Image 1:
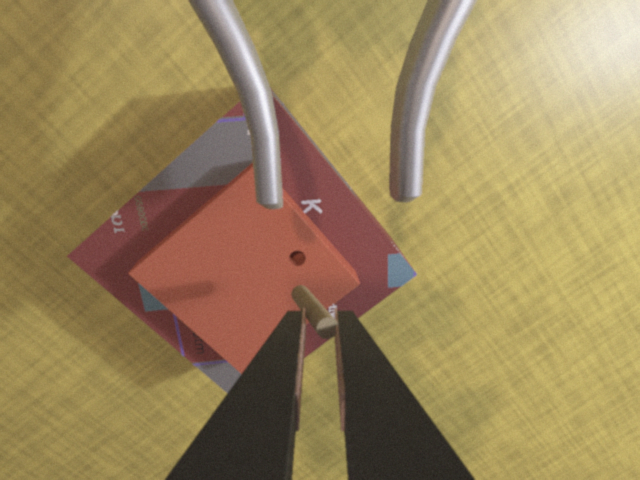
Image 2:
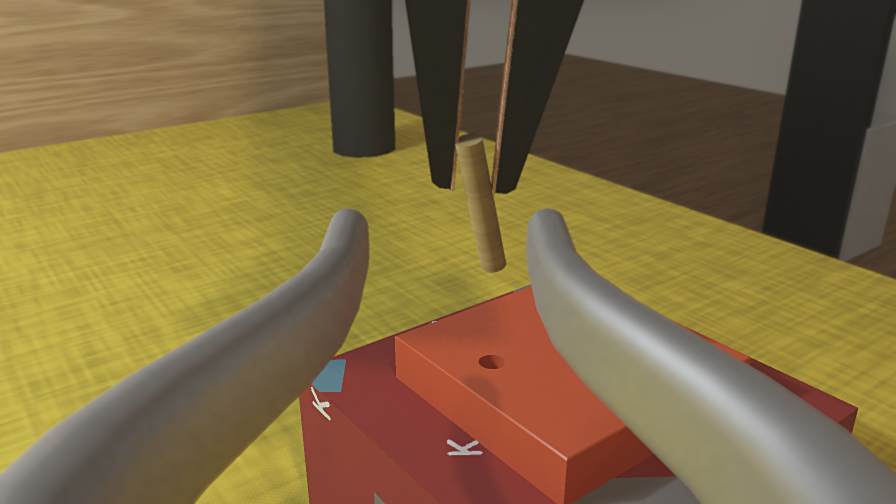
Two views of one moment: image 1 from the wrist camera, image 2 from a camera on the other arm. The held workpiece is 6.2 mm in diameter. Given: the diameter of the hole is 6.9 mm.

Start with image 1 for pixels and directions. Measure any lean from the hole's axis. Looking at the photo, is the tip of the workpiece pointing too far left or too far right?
It's pointing too far left.
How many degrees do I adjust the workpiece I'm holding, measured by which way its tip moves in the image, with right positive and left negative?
11°
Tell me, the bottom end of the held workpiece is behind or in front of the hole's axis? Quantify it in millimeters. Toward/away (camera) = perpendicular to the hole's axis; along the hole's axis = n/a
2.4 mm behind
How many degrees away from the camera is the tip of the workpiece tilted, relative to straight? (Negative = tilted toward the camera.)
10°
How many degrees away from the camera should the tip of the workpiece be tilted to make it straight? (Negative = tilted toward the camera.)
-10°
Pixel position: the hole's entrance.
(297, 258)
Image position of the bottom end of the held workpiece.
(299, 293)
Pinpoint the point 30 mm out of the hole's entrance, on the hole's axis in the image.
(300, 292)
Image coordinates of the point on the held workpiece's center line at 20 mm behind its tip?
(314, 311)
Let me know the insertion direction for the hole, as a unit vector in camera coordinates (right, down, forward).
[-0.08, -0.35, 0.93]
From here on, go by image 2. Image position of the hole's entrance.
(491, 361)
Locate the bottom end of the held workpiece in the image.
(493, 265)
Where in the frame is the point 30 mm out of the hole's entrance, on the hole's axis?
(494, 254)
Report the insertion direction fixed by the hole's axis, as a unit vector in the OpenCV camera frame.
[0.00, 0.92, 0.40]
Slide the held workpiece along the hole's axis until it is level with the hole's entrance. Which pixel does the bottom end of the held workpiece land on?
(491, 356)
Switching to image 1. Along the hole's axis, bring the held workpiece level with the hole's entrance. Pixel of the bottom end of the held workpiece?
(297, 263)
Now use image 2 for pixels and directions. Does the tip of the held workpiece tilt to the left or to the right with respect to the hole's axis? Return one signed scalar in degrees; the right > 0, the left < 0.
10
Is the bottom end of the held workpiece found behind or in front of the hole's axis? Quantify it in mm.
2.4 mm behind
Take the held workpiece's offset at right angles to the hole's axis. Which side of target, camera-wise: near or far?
Far.
